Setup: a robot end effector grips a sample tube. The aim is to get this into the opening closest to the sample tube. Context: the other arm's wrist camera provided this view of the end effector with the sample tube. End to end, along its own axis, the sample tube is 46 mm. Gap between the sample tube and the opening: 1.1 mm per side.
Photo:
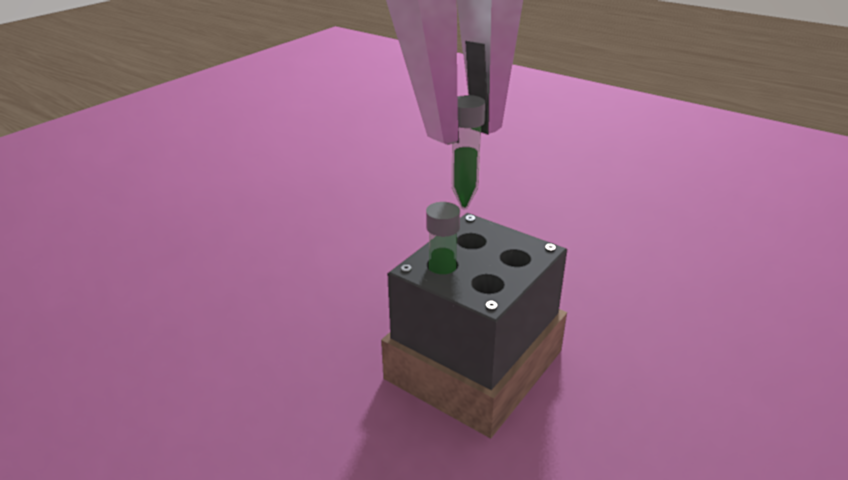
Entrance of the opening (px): (471, 241)
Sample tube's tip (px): (464, 208)
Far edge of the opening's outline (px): (471, 232)
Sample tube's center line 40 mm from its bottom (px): (466, 116)
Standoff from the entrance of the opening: 17.3 mm
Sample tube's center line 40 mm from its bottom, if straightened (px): (467, 117)
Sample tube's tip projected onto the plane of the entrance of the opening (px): (463, 243)
